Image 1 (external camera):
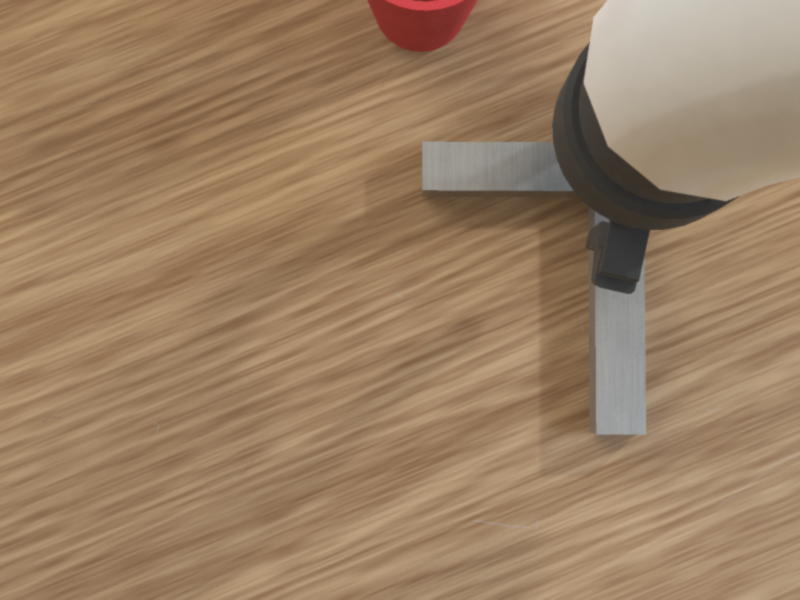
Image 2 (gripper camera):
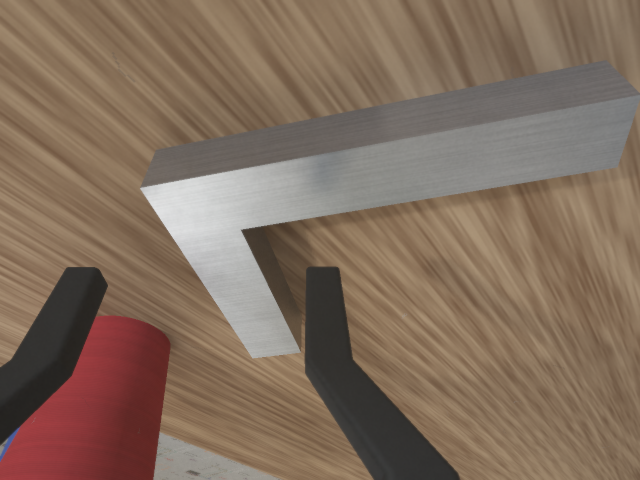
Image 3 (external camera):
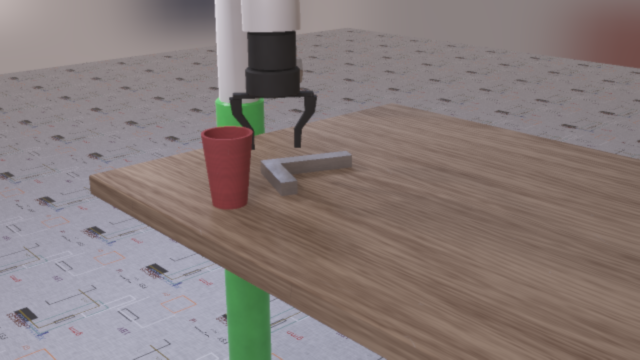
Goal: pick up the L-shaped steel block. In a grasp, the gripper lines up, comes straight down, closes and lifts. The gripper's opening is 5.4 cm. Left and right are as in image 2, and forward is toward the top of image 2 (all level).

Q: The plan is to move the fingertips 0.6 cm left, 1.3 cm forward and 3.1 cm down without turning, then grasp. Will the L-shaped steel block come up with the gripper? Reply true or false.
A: false

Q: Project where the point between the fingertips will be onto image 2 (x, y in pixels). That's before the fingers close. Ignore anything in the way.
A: (194, 167)

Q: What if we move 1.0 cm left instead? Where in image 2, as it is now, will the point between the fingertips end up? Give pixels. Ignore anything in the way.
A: (168, 277)

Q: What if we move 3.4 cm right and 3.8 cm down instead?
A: (329, 186)

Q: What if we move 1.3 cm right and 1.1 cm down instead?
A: (258, 248)
